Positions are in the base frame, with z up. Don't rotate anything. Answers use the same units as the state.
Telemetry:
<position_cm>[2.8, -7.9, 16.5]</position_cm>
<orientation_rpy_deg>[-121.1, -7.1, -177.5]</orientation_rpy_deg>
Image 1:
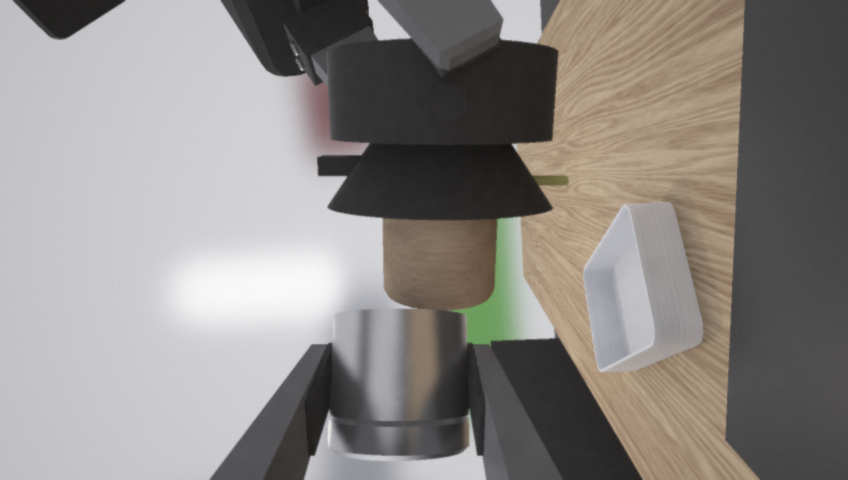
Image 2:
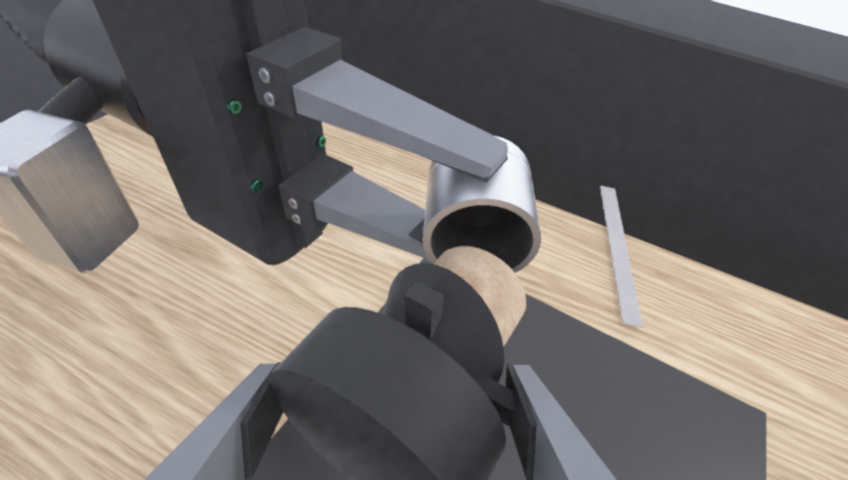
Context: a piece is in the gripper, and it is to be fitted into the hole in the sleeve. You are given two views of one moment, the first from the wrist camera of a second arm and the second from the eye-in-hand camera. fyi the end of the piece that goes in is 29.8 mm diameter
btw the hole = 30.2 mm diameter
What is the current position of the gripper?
[2.8, -7.9, 16.5]
